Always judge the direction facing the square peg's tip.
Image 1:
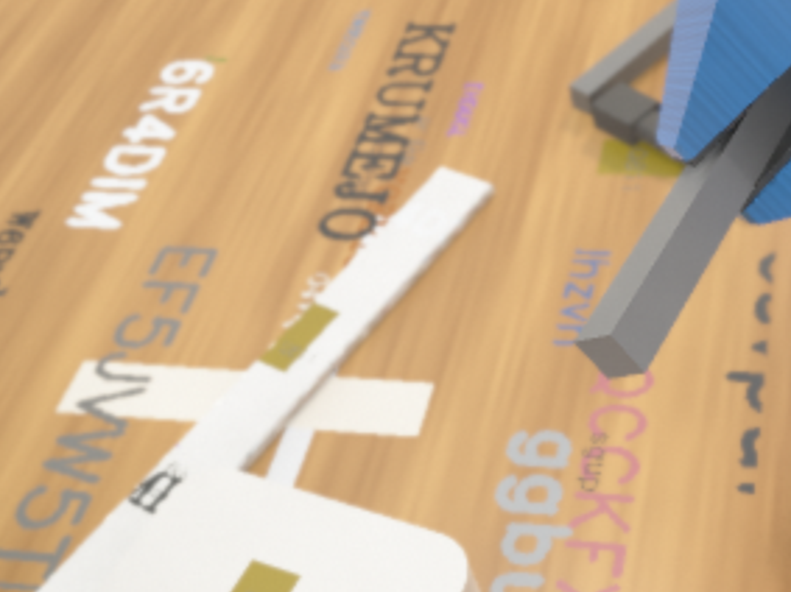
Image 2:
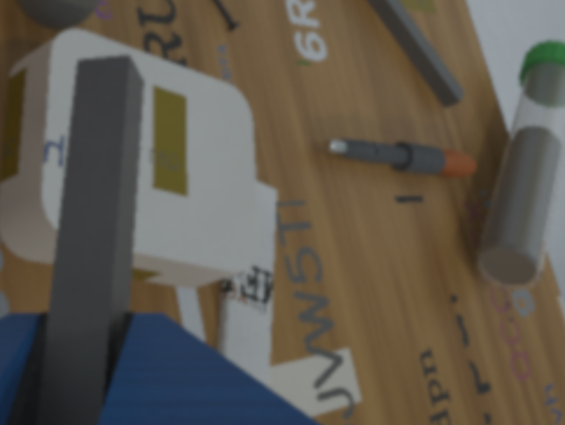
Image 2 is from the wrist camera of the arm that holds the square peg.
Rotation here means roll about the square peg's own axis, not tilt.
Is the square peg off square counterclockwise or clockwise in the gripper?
Clockwise
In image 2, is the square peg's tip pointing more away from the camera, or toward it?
Away
